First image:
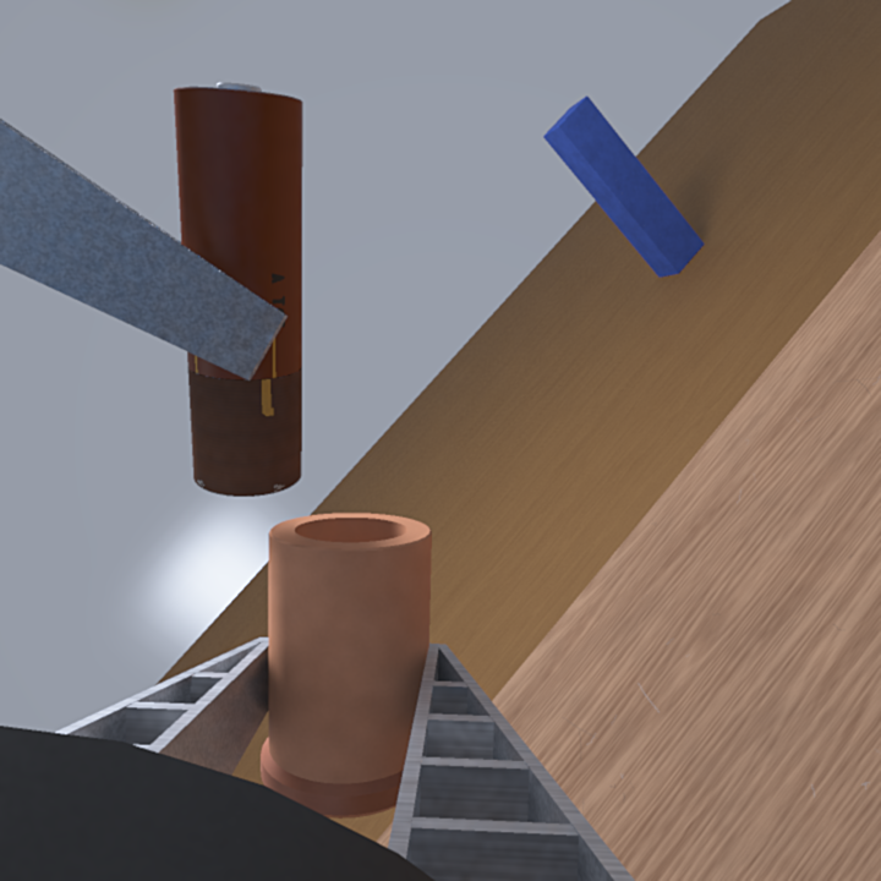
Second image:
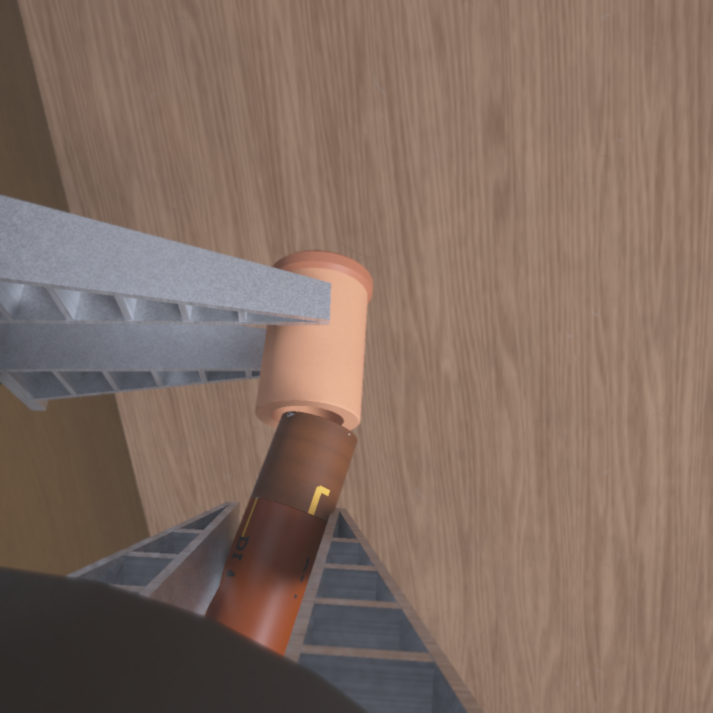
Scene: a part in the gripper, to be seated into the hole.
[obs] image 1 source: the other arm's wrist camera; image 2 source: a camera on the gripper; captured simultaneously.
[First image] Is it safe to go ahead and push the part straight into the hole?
Not yet. Swing the part's tail end 14.2° further from the camera, pivoting on its tip. Shift the part 20.1 mm to the right and 8.0 mm nearer to the camera. Then push it straight in.
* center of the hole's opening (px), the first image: (351, 528)
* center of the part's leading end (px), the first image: (248, 476)
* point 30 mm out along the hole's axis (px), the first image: (353, 375)
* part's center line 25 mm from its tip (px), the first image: (245, 354)
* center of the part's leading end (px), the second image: (320, 427)
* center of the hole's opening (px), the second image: (307, 418)
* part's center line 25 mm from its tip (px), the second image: (287, 520)
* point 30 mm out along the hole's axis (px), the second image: (297, 520)
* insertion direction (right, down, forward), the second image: [0.06, -0.90, 0.42]
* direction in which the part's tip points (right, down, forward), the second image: [0.30, -0.87, 0.38]
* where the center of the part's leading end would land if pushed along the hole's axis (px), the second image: (323, 394)
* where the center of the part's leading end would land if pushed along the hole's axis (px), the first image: (248, 521)

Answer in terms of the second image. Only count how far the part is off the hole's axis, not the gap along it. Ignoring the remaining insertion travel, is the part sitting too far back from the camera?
No.

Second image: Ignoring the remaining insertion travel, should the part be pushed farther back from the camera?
Yes.
